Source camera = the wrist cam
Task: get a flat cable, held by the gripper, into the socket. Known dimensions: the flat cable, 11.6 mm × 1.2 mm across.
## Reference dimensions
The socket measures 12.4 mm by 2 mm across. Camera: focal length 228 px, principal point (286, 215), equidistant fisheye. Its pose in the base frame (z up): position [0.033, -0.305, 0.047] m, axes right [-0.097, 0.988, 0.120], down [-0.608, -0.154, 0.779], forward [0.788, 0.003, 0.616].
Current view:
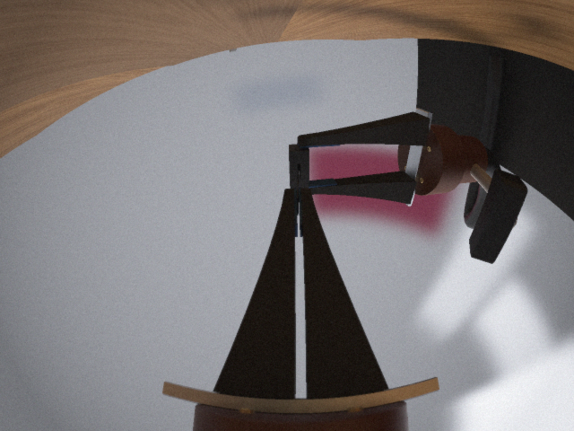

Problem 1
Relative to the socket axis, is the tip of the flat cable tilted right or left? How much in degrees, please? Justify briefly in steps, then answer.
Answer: Tip at (298, 175)
50 mm back along its center line: (297, 206)
If it were straight, that would be at (300, 212)
The difference has a component of 2.5 px left
At about 1.67 px/mm, that's 2.5 / 1.67 = 1.5 mm
Its back end leans asin(1.5 / 50) = 2° that way, so its tip points right
So: Right, 2 degrees
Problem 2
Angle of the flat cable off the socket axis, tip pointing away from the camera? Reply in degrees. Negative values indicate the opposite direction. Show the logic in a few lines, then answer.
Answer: If it were straight, the flat cable would be seen about 27° from end-on
It's seen about 22° from end-on
Its back end leans 27 - 22 = 5° towards the camera, so its tip points away from the camera
So: 5
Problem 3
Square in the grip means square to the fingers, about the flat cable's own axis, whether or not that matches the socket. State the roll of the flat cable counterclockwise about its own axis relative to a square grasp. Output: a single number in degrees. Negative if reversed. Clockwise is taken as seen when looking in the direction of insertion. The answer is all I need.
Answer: 0
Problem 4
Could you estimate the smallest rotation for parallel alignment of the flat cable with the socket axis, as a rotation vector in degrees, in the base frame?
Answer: [-1, 5, -1]
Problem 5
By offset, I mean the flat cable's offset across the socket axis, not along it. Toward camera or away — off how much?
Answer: 2.8 mm away from the camera.
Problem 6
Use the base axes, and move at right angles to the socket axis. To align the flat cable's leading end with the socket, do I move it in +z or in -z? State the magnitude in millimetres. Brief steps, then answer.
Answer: Move right ≈ 0.3 mm, along [-0.12, 0.99, 0.05]
Move away from the camera ≈ -2.8 mm, along [-0.03, -0.05, 1.00]
z: 0.3 × 0.05 + -2.8 × 1.0 = -2.8 mm
So: -z, 2.8 mm
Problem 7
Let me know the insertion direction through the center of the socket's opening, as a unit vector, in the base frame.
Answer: [0.99, 0.12, 0.03]
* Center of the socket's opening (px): (298, 171)
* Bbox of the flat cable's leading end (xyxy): [297, 168, 299, 182]
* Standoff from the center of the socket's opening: 1.7 mm
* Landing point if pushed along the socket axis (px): (298, 174)
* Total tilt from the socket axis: 5 degrees
